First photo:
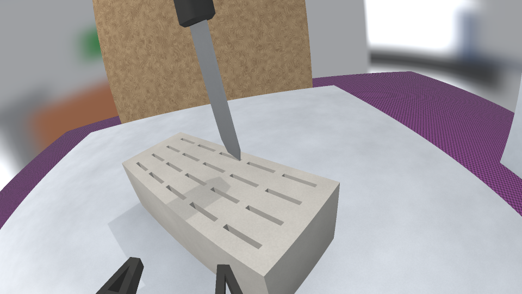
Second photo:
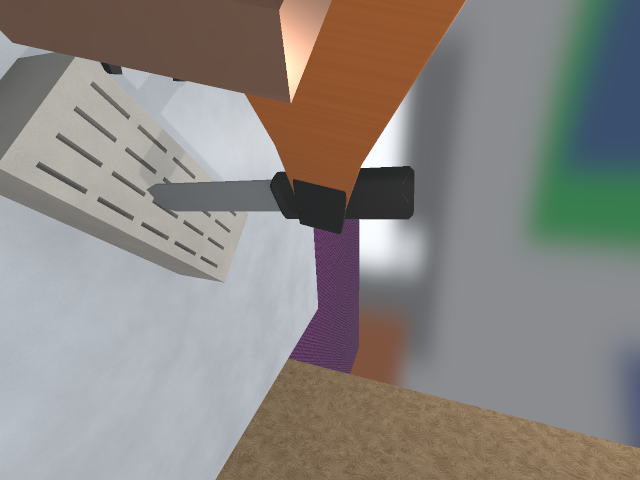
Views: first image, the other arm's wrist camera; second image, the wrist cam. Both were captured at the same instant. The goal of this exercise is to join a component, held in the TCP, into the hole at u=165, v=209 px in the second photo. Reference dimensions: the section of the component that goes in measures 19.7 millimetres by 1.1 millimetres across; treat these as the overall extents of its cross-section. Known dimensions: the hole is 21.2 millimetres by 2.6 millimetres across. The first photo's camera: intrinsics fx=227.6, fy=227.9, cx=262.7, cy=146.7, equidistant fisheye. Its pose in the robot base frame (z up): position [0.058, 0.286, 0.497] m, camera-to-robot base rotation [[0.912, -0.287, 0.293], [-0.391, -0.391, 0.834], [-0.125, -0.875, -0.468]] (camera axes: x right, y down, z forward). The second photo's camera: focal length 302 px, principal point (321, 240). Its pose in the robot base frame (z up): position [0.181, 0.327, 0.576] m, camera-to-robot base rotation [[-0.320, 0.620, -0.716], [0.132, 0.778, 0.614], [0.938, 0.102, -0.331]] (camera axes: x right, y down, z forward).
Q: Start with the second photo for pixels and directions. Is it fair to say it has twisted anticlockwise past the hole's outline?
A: No

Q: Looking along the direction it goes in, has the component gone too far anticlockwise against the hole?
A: No
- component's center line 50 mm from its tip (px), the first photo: (209, 69)

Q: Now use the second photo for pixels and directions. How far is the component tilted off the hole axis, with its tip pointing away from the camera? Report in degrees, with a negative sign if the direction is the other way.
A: -2

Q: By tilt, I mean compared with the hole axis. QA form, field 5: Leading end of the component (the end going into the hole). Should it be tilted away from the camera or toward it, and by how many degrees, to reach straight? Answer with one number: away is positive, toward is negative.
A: 2°
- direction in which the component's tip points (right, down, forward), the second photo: [-0.96, -0.03, 0.29]
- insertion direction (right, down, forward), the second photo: [-0.94, -0.10, 0.33]

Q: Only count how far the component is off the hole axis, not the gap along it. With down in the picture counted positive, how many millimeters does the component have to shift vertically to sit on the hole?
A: 5.6 mm

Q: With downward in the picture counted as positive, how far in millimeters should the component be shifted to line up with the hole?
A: +5.6 mm

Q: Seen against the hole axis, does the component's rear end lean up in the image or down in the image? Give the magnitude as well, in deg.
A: up, 4°

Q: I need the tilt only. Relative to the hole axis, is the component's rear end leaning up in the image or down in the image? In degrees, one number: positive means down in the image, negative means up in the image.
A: -4
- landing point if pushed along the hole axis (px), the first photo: (237, 173)
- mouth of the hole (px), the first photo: (213, 167)

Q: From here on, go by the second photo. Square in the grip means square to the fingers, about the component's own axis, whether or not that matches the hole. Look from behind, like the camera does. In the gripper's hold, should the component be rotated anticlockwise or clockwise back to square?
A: It should be rotated anticlockwise by 14 degrees.

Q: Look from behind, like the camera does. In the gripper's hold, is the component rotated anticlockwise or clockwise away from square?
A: It's rotated clockwise by 14 degrees.
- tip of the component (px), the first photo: (233, 156)
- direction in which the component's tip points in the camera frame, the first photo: [0.18, 0.84, 0.52]
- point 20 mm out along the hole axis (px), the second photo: (191, 211)
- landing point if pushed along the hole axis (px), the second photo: (138, 197)
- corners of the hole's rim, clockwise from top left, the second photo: (153, 198), (178, 215), (176, 219), (151, 202)
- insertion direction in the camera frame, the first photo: [0.12, 0.87, 0.47]

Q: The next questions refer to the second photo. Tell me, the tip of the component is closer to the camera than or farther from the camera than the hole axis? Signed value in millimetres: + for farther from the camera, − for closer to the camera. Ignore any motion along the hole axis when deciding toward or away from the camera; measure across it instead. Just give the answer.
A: -18.6

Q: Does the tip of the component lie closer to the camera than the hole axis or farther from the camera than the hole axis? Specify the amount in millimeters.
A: closer, 18.6 mm
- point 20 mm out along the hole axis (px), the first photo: (206, 139)
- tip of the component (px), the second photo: (155, 198)
